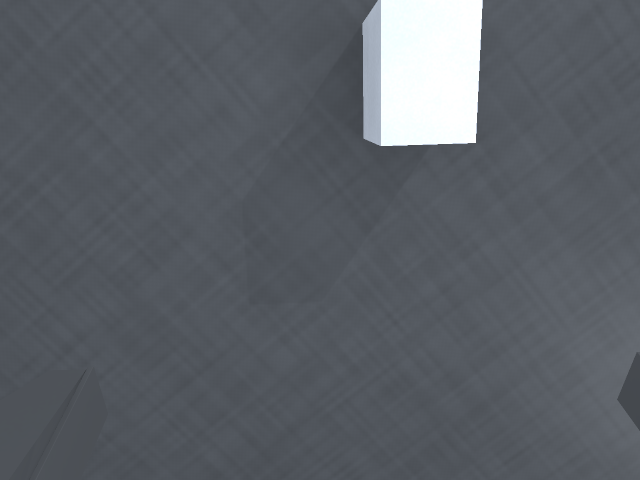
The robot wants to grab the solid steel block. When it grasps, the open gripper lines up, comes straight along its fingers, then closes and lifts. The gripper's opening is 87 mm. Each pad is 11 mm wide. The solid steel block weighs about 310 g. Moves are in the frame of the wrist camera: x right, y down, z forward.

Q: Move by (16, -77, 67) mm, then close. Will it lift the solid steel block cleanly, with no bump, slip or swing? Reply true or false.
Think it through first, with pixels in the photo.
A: Open fingertips: (253, 62) and (541, 60)
Their height above the table: 22 mm
Way in: clear.
The fingers overlap it by 20 mm from their tips.
Width at the pads: 25 mm
Once gripped, the pads press on it head-on.
Weight: about 310 g
Center of mass: (413, 77)
The pads can hold that.
Answer: true
